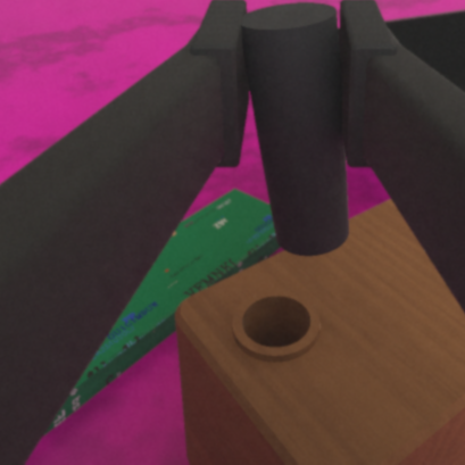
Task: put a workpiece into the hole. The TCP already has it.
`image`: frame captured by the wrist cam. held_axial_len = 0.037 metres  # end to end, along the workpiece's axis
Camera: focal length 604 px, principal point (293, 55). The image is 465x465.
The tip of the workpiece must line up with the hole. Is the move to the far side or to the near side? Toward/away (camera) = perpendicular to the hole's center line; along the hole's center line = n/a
far side
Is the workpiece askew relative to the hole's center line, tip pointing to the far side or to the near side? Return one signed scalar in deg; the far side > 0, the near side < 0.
-1
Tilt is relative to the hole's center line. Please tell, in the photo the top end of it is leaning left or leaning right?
left
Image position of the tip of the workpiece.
(312, 232)
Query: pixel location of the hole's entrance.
(276, 320)
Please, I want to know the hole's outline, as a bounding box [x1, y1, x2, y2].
[242, 295, 310, 347]
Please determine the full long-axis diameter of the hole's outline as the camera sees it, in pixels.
68 px
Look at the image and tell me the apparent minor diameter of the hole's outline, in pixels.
51 px
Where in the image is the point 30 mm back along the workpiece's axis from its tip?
(292, 60)
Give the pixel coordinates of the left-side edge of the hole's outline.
(242, 320)
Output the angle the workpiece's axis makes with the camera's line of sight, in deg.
55°
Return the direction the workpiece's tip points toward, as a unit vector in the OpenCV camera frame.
[0.11, 0.94, 0.32]
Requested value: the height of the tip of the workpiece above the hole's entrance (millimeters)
29.9 mm
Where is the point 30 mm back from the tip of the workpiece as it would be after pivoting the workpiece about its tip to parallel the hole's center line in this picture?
(314, 61)
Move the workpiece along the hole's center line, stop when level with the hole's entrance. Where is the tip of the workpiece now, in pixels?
(310, 372)
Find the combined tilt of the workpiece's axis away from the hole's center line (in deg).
6°
